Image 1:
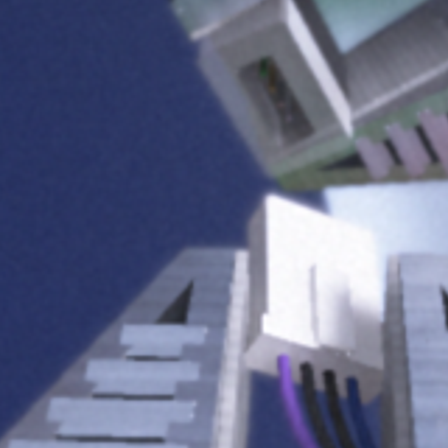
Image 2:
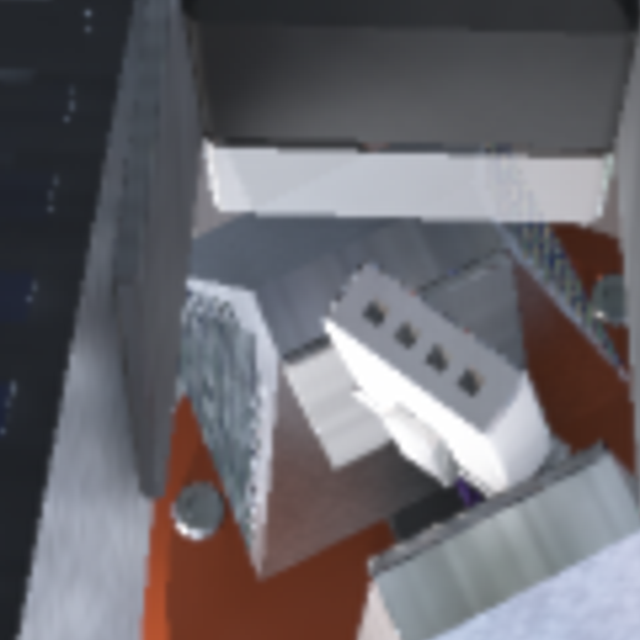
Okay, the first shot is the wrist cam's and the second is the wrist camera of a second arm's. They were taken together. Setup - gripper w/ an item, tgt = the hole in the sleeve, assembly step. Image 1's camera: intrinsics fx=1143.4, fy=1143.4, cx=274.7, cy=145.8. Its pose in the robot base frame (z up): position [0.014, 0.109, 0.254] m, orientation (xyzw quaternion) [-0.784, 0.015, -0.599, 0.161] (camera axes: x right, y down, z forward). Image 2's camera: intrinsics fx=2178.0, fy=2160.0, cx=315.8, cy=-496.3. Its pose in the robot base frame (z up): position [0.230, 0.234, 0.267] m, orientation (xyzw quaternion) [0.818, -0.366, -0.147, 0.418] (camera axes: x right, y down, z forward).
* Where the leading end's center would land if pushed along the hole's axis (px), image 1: [308, 97]
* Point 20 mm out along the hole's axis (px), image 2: [406, 238]
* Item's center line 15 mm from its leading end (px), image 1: [315, 336]
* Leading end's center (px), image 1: [310, 227]
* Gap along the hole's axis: 27.6 mm
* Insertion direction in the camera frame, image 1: [0.02, -0.54, 0.84]
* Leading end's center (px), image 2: [423, 346]
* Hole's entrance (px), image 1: [276, 102]

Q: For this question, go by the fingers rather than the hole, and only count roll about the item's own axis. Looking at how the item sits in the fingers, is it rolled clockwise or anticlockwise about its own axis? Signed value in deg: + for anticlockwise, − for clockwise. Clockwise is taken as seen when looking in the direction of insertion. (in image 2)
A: -28

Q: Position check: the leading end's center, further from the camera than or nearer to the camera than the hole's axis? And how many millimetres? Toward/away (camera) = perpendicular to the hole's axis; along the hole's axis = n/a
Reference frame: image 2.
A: Nearer, 4.1 mm

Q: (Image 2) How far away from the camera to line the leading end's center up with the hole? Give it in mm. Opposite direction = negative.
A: 4.1

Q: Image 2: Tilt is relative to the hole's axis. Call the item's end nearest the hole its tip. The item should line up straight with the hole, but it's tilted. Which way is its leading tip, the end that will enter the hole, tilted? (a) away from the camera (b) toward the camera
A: b

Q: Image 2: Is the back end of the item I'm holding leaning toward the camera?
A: No.
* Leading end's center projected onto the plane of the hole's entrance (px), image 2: [429, 177]
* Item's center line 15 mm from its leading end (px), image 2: [453, 408]
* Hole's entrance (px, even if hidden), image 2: [408, 104]

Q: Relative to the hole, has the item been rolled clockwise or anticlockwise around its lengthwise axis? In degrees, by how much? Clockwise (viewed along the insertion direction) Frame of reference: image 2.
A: Anticlockwise, 36°
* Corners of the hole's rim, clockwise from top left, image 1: [233, 70], [271, 53], [317, 134], [280, 149]
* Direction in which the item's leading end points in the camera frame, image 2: [-0.18, -0.59, -0.79]

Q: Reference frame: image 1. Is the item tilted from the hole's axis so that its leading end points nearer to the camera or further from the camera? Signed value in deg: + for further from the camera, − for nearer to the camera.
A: -9
